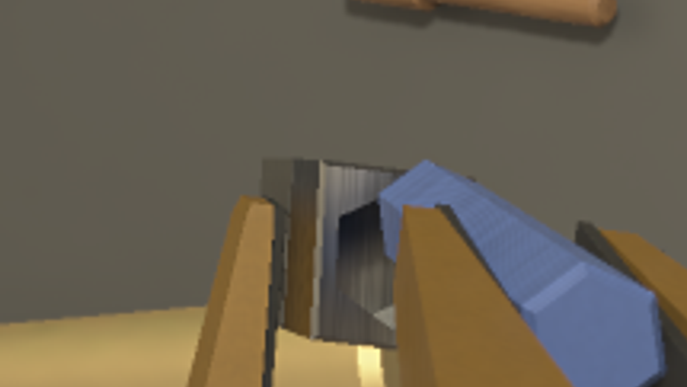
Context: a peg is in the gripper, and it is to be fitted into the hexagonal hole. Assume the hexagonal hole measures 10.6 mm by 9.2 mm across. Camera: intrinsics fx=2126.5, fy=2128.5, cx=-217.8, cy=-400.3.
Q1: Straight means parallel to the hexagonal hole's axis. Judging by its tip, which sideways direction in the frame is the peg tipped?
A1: Right
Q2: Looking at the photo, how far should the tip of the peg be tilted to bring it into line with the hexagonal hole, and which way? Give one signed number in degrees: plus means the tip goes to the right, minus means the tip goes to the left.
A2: -2.4°
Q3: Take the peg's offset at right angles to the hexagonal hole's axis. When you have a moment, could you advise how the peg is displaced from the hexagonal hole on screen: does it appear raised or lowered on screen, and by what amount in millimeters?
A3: Raised, 3.2 mm
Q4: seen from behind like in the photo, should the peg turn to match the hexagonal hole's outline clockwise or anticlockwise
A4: clockwise
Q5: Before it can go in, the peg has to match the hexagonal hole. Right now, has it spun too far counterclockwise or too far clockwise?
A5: counterclockwise
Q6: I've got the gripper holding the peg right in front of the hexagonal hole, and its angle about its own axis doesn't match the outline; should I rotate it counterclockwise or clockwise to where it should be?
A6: Rotate it 12.2° clockwise.
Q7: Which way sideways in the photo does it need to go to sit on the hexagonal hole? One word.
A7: left
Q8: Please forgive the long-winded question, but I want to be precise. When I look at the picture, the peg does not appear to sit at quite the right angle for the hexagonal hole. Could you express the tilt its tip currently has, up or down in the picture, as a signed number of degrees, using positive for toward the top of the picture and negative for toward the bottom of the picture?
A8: +8.3°
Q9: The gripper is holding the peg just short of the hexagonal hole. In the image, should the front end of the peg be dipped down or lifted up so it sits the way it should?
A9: down
